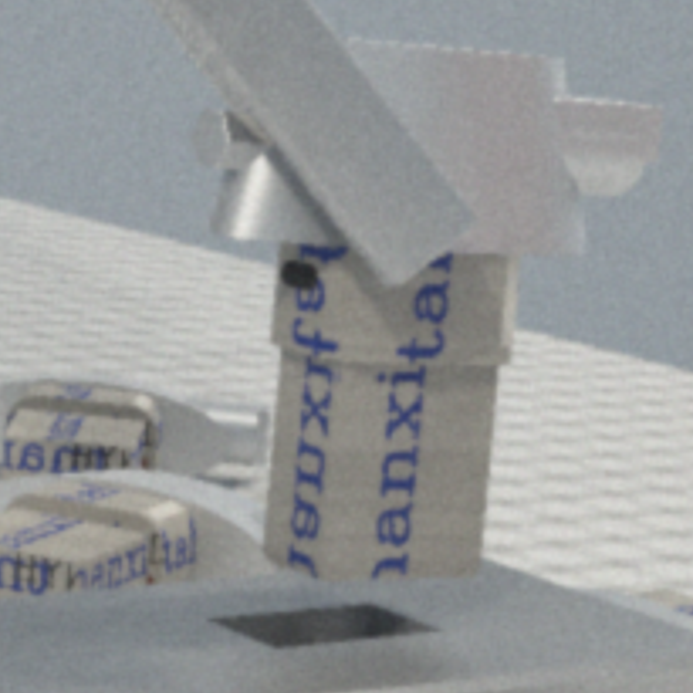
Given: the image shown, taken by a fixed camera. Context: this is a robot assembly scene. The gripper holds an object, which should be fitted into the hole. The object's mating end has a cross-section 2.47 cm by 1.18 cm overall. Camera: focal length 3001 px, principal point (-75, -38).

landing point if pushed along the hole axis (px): (366, 621)
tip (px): (370, 569)
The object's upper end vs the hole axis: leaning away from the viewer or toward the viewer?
away
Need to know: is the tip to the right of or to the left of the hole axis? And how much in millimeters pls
right, 5 mm
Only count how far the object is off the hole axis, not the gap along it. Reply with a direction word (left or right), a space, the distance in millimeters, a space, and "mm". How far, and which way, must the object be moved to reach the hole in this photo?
left 5 mm
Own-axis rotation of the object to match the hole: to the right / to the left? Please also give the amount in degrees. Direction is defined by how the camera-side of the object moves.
right, 2 deg
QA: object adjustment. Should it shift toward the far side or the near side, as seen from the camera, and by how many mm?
Near side, 4 mm
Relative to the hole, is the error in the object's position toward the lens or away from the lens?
Away from the lens
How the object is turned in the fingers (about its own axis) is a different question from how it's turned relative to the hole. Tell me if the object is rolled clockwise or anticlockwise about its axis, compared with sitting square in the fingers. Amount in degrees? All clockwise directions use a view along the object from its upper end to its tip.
anticlockwise, 30 deg
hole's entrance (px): (325, 625)
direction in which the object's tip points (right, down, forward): [-0.09, 1.00, 0.00]
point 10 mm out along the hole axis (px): (331, 543)
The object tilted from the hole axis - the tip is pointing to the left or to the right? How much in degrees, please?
left, 1 deg
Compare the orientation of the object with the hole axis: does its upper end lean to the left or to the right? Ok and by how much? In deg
right, 1 deg
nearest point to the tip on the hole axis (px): (329, 572)
